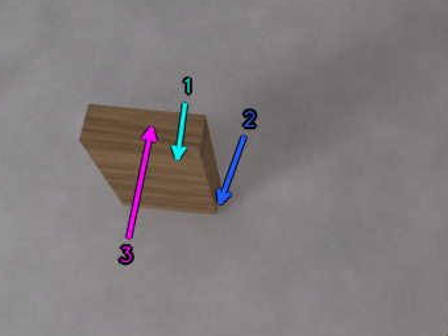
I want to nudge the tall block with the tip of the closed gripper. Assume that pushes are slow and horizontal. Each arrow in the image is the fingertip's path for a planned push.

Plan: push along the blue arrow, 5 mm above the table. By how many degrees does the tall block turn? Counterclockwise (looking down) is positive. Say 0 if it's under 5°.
-27
